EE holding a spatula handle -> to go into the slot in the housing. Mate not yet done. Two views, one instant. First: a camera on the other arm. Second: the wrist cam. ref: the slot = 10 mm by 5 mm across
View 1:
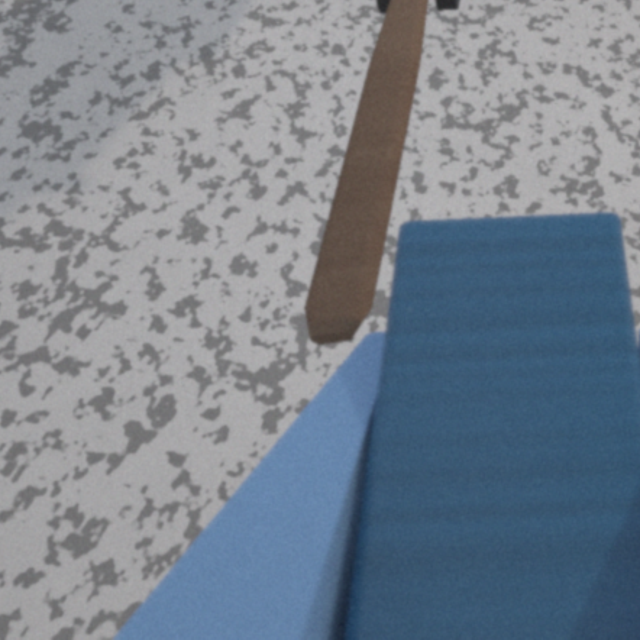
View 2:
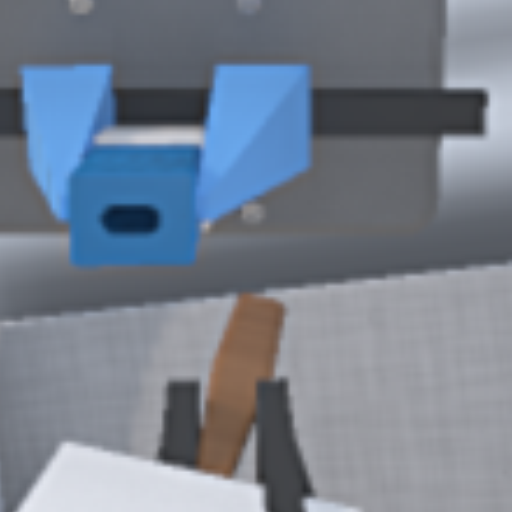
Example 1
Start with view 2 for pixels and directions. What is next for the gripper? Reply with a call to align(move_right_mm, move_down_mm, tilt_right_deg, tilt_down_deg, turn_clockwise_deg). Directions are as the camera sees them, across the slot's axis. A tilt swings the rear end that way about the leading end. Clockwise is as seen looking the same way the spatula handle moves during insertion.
align(-21.6, -13.6, 3, 3, -13)
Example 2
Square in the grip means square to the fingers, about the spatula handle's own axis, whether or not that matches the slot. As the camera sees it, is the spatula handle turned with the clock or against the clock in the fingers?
with
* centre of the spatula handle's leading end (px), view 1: (331,338)
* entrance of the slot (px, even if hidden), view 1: (514,264)
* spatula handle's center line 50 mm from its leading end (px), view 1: (398,48)
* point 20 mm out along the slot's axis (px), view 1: (513,125)
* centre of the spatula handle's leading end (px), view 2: (262,302)
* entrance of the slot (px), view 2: (130,219)
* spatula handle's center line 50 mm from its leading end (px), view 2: (240,378)
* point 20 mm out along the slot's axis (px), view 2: (118,244)
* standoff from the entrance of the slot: 1.1 mm
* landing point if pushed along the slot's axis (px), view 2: (262,300)
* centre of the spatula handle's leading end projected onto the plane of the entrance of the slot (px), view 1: (329,347)
